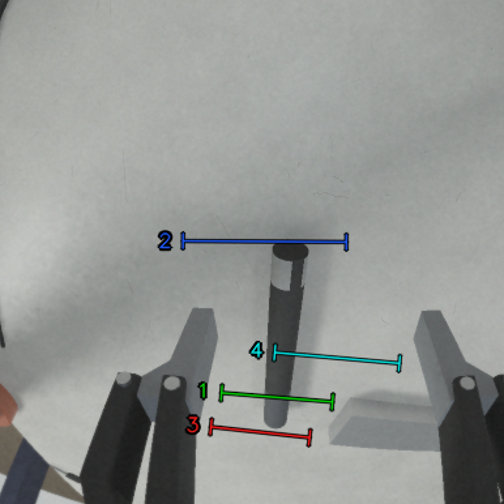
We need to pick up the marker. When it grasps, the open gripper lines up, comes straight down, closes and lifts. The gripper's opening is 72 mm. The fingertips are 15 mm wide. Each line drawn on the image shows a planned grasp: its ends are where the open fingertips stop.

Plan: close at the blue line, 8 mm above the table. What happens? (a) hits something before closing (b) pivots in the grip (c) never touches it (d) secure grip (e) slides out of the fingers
d
